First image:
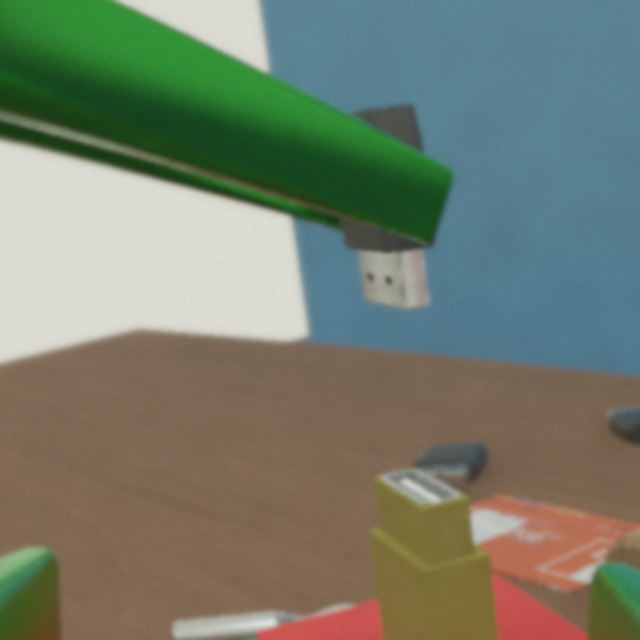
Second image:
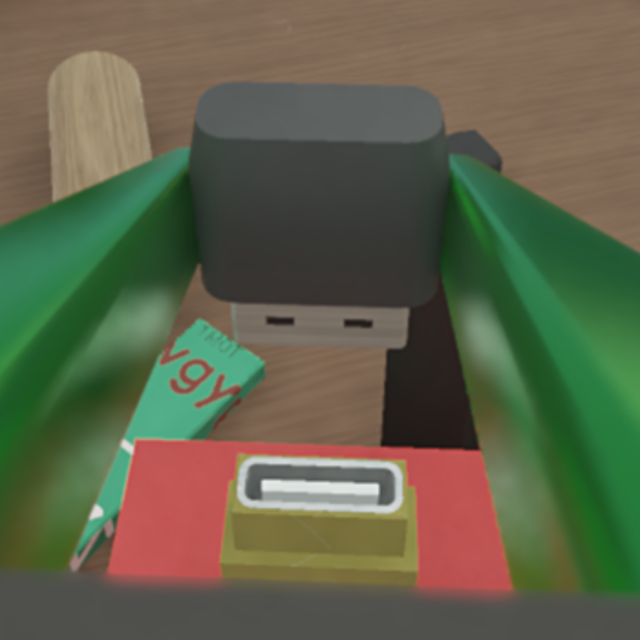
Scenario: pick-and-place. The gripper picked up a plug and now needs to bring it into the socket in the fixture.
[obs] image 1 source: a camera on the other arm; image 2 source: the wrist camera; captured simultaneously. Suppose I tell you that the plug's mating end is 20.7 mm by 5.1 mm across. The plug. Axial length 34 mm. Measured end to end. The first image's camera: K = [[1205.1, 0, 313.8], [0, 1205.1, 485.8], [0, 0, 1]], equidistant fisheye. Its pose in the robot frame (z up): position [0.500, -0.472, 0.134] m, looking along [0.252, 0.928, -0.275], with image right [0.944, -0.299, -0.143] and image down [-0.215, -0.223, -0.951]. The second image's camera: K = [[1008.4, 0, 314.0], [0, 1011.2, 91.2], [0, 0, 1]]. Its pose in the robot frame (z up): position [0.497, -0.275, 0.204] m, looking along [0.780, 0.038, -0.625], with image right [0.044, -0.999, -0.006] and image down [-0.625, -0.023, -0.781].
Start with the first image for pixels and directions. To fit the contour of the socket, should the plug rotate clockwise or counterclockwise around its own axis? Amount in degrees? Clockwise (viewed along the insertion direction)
0.0 degrees
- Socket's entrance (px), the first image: (419, 486)
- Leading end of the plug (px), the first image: (396, 302)
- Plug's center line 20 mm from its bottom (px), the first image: (381, 191)
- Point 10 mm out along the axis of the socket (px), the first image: (412, 433)
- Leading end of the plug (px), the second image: (320, 330)
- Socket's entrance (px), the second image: (320, 484)
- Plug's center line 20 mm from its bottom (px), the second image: (319, 213)
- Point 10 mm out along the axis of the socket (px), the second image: (320, 444)
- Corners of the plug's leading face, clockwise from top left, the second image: (237, 311), (405, 316), (406, 350), (232, 344)
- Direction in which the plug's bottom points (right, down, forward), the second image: [0.01, 0.78, 0.63]
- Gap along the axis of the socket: 34 mm
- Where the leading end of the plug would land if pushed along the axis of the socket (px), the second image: (320, 483)
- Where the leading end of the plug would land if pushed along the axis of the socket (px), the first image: (420, 485)
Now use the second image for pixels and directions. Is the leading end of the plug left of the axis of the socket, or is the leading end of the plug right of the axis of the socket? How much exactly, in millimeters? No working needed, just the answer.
0 mm
